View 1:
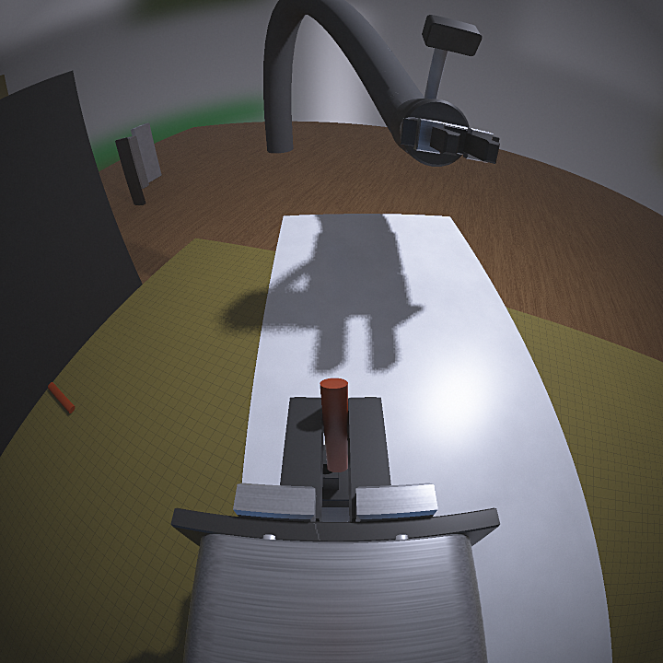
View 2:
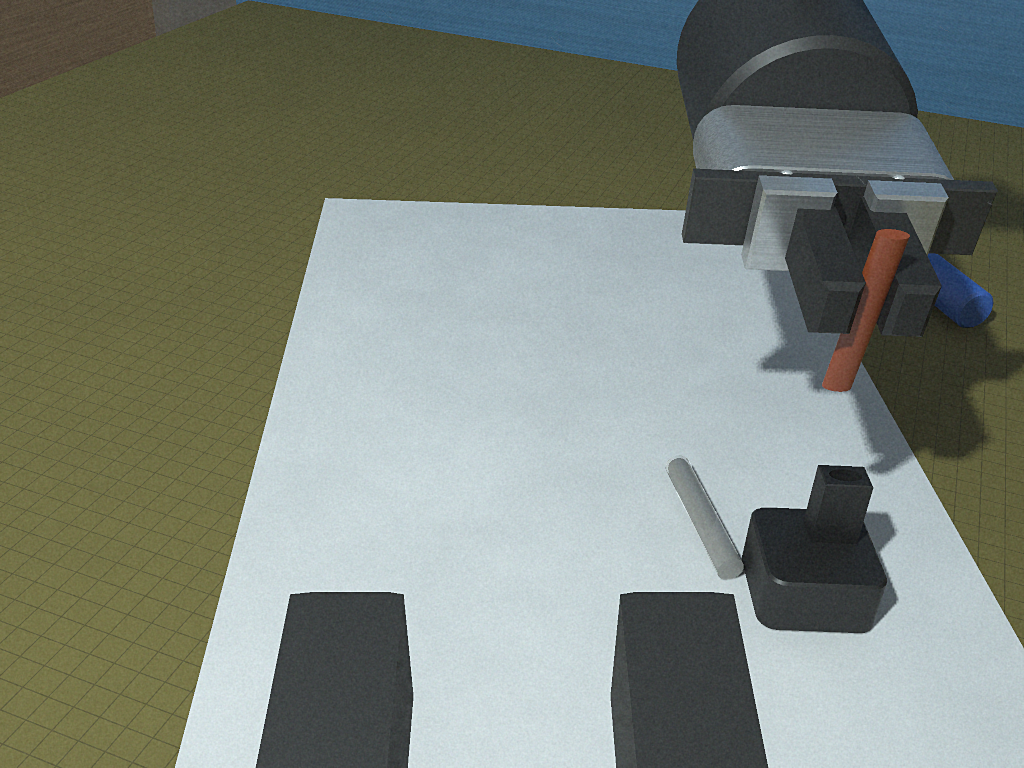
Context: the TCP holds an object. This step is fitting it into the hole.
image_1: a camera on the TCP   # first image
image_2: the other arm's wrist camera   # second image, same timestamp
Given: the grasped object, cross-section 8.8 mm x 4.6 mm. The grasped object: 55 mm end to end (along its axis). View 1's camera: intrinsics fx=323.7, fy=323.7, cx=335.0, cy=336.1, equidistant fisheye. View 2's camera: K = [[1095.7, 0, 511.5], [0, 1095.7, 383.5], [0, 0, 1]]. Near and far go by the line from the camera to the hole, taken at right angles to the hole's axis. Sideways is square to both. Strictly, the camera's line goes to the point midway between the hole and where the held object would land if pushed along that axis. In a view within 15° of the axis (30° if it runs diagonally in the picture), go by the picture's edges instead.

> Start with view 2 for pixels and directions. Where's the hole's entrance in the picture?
[845, 475]
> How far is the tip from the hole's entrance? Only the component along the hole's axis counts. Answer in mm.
26.5 mm
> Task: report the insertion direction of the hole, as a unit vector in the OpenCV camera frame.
[-0.05, 0.84, 0.55]
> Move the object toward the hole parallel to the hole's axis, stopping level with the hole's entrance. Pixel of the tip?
[818, 457]
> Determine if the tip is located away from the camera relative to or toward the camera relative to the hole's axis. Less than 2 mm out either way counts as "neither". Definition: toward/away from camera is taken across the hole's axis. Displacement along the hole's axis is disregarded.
Away
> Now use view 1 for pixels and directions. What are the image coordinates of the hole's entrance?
[325, 469]
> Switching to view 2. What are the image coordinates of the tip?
[836, 386]
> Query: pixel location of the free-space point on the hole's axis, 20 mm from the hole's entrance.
[860, 421]
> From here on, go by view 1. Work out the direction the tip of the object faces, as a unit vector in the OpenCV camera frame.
[0.02, 0.79, 0.62]
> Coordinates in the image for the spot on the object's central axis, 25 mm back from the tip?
[336, 436]
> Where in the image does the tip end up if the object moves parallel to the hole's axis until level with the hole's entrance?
[337, 484]
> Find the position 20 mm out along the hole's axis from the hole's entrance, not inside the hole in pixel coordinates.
[323, 455]
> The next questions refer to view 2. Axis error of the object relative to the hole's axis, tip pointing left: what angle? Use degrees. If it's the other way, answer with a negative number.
4.6
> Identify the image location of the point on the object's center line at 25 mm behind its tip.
[860, 321]
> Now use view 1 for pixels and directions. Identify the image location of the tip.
[337, 468]
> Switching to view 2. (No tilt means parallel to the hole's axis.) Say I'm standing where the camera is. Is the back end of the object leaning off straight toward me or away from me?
Toward
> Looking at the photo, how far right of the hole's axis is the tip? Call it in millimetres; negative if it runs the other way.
-9.1
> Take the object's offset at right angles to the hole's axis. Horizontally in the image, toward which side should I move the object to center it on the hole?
The right.
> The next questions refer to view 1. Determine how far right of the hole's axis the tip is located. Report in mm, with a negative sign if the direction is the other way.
5.9
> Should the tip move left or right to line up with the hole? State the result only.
Left
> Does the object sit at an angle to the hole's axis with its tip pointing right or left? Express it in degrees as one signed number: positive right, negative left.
0.5
